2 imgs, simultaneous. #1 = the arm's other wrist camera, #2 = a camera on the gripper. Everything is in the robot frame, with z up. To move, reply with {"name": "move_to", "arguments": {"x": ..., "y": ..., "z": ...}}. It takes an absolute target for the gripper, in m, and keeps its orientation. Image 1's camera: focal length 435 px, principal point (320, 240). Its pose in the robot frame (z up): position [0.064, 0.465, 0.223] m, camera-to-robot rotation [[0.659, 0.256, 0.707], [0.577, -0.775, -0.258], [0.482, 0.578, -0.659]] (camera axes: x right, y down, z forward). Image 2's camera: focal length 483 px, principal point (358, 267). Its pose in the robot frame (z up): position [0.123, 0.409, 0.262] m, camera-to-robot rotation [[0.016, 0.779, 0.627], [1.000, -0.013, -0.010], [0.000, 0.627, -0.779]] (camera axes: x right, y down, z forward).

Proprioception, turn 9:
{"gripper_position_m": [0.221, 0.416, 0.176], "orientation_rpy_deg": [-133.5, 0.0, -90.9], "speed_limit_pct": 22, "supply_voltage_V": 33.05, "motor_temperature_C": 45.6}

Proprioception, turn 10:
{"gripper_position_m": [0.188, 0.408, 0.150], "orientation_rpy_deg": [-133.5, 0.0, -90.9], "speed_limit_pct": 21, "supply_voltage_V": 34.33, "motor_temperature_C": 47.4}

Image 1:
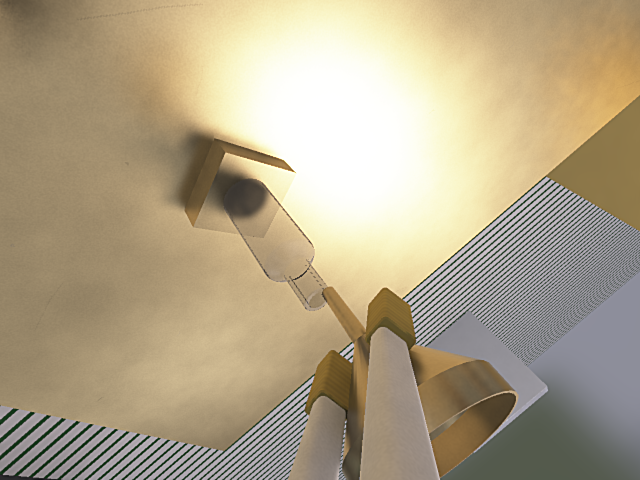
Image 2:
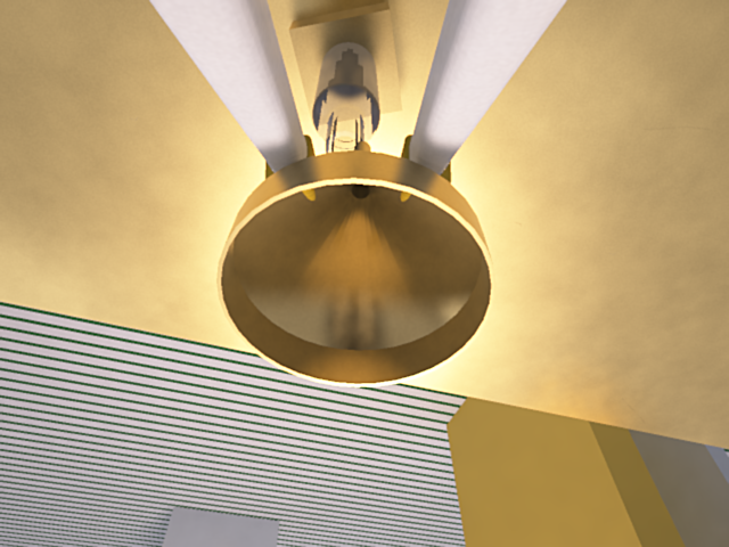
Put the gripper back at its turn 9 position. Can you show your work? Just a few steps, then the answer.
Now at [0.188, 0.408, 0.150]
Move by [0.033, 0.008, 0.026]
x: 0.188 + 0.033 = 0.221
y: 0.408 + 0.008 = 0.416
z: 0.150 + 0.026 = 0.176
Final answer: {"name": "move_to", "arguments": {"x": 0.221, "y": 0.416, "z": 0.176}}
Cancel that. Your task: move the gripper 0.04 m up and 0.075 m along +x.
{"name": "move_to", "arguments": {"x": 0.263, "y": 0.408, "z": 0.190}}
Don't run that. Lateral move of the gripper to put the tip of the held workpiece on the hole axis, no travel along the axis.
{"name": "move_to", "arguments": {"x": 0.188, "y": 0.403, "z": 0.150}}
